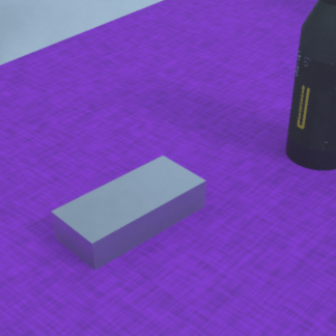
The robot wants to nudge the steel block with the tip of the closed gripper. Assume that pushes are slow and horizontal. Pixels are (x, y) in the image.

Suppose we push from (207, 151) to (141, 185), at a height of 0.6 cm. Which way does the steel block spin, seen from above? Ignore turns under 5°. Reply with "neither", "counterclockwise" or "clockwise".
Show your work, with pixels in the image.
In the image, it goes mostly left.
The center of mass is at (131, 208). Projected to the push's height, it's at (131, 213).
The push's line passes above the center of mass.
Pushing left, above the center of mass, turns it counterclockwise.
Answer: counterclockwise
